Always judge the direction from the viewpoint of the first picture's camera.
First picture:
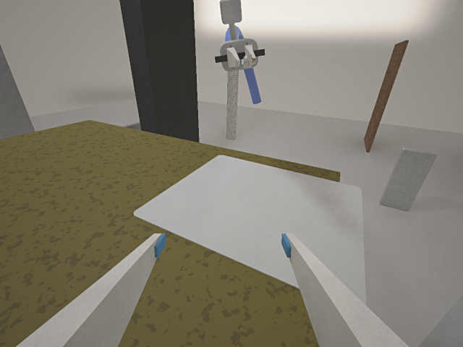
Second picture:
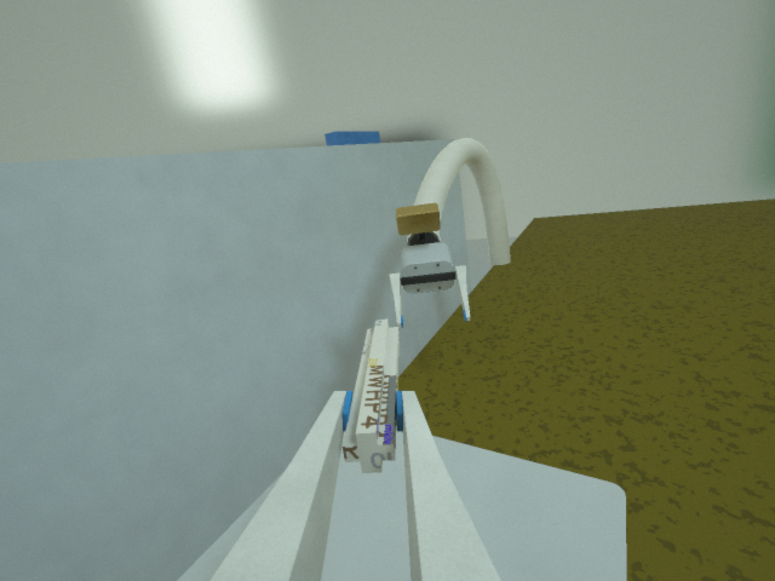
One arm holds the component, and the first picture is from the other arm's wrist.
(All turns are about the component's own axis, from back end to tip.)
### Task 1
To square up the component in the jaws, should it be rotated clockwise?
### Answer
No
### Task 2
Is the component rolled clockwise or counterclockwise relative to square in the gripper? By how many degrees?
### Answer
Clockwise, 6°
